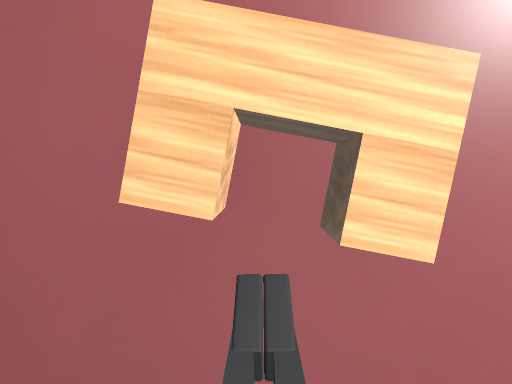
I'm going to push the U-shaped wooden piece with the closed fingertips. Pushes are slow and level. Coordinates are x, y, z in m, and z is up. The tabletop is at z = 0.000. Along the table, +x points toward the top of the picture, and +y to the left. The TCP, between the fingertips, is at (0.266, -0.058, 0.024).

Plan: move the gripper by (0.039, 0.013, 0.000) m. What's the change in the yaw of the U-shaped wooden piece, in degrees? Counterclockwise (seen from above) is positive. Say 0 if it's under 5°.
-17

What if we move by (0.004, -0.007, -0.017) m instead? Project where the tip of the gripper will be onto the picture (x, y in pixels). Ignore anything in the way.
(284, 261)

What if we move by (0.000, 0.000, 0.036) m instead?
(263, 343)

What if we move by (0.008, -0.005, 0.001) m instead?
(279, 264)

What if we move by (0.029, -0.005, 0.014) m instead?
(284, 194)
